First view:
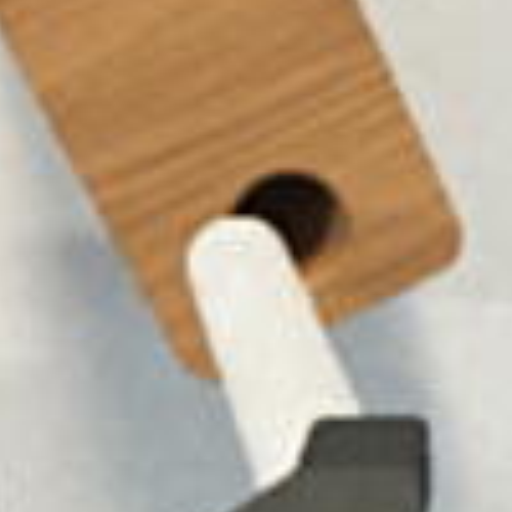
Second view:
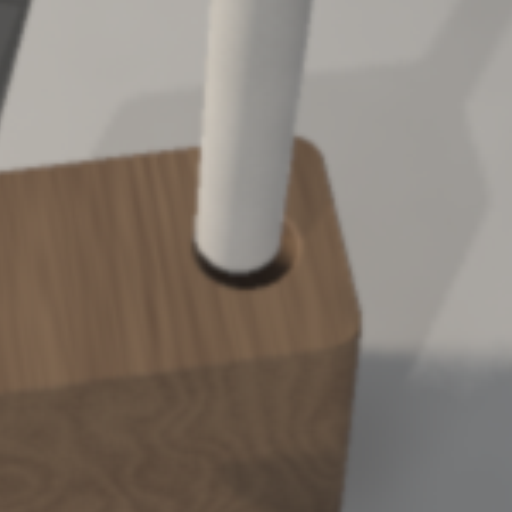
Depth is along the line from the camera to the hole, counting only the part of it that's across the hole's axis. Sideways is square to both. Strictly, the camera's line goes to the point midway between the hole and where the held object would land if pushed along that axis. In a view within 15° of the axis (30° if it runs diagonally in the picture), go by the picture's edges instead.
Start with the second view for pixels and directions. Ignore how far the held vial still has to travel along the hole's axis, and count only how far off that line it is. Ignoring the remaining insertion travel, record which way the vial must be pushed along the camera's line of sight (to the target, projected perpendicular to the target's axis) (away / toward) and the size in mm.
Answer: Away, 8.0 mm
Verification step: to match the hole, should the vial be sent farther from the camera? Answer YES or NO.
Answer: YES
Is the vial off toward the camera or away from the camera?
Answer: toward the camera
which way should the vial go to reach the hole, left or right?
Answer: right
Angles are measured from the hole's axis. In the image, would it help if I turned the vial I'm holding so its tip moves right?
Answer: Yes
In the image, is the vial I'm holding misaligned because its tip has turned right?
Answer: No
